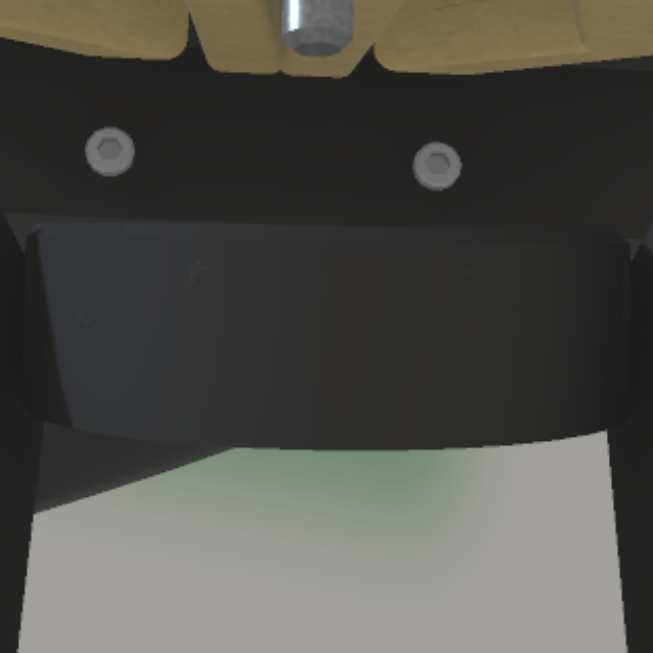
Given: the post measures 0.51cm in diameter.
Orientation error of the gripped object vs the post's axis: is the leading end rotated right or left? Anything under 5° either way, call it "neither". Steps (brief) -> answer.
Leading end at (327,227)
10 mm back along its center line: (325,374)
If it were straight, that would be at (325,375)
The difference has a component of 0.3 px left
At about 14.84 px/mm, that's 0.3 / 14.84 = 0.0 mm
Its tail end leans asin(0.0 / 10) = 0° that way
Answer: neither
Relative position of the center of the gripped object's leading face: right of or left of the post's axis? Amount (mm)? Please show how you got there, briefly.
Leading end at (327,227), post at (317,49)
Gap along the axis ≈ 13.0 mm
Pushed straight on, it lands at (329,45)
Its miss has a component of 11.9 px right
Scale that way ≈ 14.07 px/mm
Offset = 11.9 / 14.07 = 0.8 mm
Answer: 0.8 mm right
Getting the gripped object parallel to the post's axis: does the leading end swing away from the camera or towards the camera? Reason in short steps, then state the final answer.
If it were straight, the gripped object would be seen about 80° from end-on
It's seen about 90° from end-on
Its tail end leans 90 - 80 = 10° away from the camera, so its leading end points towards the camera
Answer: Away
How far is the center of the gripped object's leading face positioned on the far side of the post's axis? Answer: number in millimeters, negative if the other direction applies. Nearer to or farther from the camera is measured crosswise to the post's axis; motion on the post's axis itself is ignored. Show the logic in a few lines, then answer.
Leading end at (327,227), post at (317,49)
Gap along the axis ≈ 13.0 mm
Pushed straight on, it lands at (329,45)
Its miss has a component of 4.9 px towards the camera
Scale that way ≈ 4.31 px/mm
Offset = 4.9 / 4.31 = 1.1 mm
Answer: -1.1
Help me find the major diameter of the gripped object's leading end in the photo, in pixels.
601
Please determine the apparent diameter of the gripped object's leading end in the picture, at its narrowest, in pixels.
4
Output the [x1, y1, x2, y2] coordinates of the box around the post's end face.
[293, 42, 340, 56]
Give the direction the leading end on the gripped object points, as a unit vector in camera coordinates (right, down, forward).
[0.01, -1.00, 0.05]
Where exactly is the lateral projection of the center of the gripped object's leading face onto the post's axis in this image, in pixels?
(314,229)
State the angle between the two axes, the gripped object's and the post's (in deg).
10
